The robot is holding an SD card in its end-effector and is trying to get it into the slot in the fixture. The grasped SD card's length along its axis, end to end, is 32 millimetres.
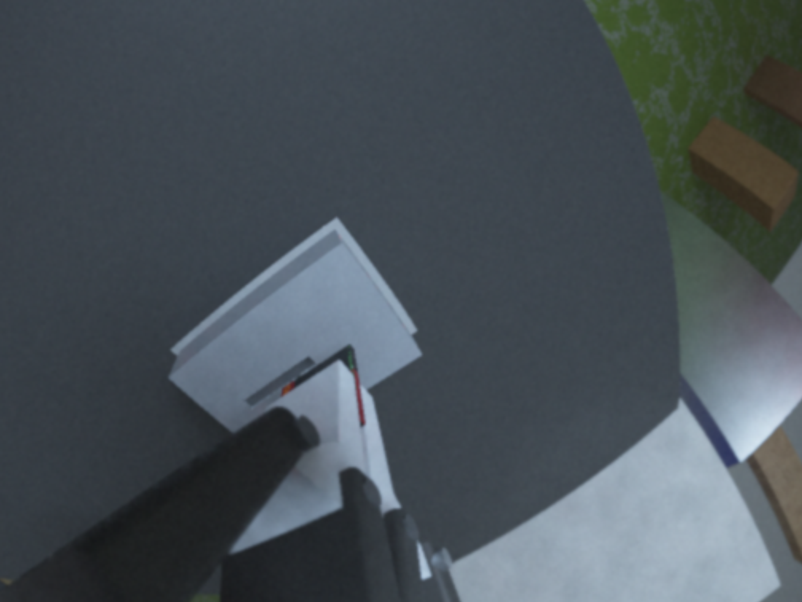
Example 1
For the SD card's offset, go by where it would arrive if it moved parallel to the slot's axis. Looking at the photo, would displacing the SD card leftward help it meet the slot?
Yes

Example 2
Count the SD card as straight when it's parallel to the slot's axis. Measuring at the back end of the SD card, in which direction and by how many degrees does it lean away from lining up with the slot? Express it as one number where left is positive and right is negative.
+3.9°

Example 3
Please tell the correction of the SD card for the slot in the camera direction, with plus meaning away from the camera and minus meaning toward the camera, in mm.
+7.9 mm

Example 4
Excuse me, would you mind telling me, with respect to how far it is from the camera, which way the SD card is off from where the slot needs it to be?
Too near the camera

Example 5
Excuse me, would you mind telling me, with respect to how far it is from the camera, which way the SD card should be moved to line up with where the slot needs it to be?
Farther from the camera
